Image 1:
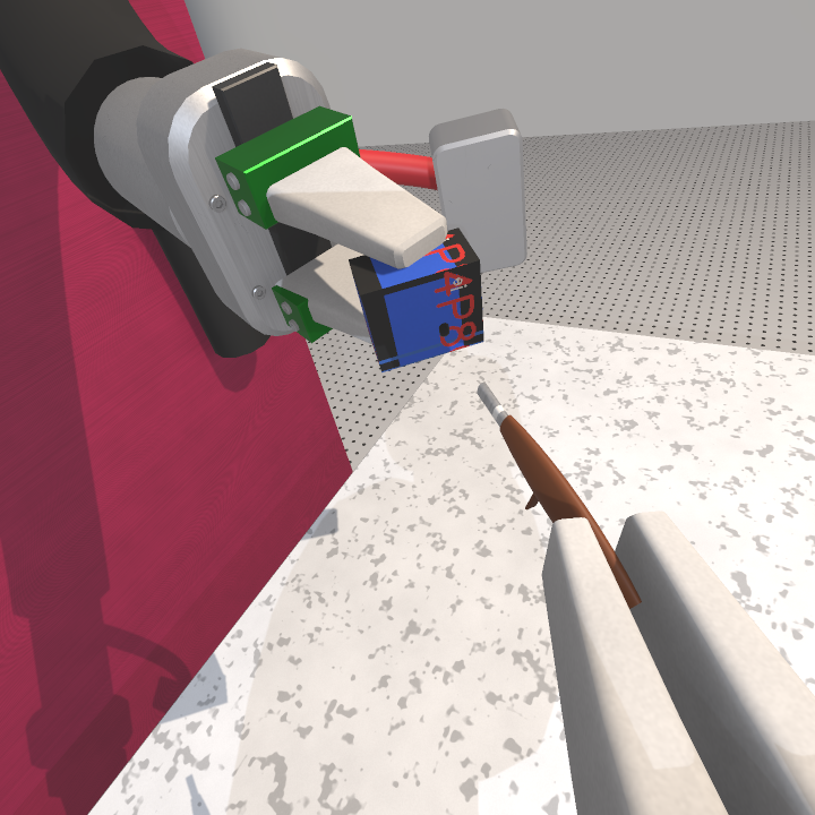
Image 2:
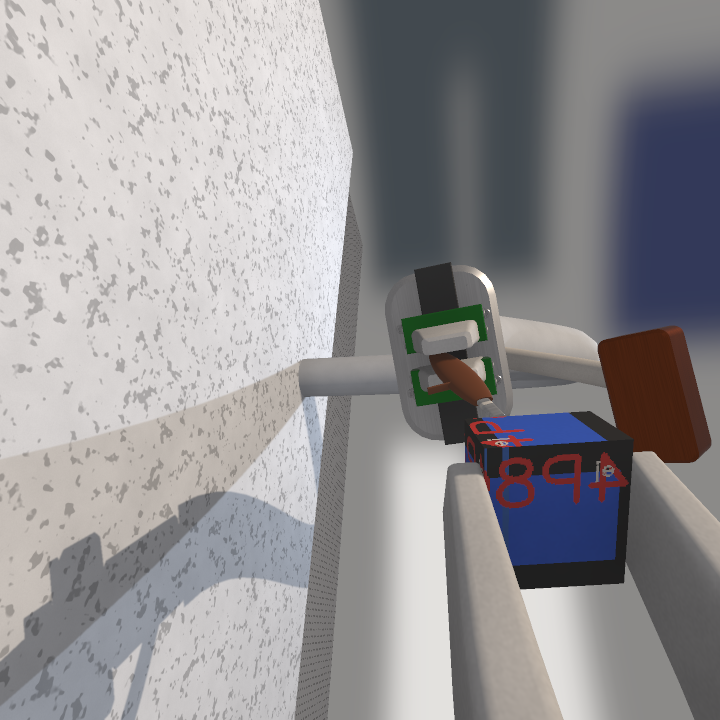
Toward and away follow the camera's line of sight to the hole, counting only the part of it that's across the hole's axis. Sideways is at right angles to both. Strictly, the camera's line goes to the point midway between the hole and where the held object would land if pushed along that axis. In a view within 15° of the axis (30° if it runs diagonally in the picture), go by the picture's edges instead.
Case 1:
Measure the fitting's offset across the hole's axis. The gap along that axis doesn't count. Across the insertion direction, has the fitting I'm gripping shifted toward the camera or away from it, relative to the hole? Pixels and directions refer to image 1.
It has shifted toward the camera.
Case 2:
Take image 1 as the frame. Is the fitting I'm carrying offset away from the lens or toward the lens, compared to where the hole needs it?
It's offset toward the lens.
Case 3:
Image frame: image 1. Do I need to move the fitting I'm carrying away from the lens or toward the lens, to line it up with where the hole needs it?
I need to move it away from the lens.
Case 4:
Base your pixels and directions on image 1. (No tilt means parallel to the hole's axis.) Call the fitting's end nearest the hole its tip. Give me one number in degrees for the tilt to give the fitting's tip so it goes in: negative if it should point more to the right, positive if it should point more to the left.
-7°
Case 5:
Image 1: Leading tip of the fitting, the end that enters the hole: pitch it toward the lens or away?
Away
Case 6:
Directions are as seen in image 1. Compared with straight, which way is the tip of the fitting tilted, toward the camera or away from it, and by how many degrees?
Toward the camera, 12°
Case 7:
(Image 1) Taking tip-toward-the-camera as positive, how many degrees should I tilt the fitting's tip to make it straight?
-12 degrees
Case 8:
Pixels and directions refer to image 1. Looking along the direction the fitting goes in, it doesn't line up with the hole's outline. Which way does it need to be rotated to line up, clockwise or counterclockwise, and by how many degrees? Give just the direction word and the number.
counterclockwise 8
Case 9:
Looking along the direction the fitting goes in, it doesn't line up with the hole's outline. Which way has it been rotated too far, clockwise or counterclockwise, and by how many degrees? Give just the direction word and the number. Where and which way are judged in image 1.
clockwise 8
